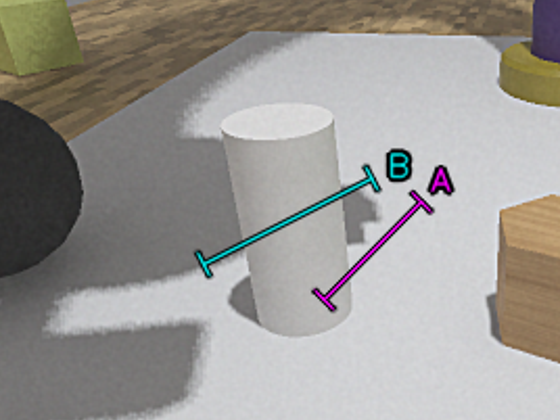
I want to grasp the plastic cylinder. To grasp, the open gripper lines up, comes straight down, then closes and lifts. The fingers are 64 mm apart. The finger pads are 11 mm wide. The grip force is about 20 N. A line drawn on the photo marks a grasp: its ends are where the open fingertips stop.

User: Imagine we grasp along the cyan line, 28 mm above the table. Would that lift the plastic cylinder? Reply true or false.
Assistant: true
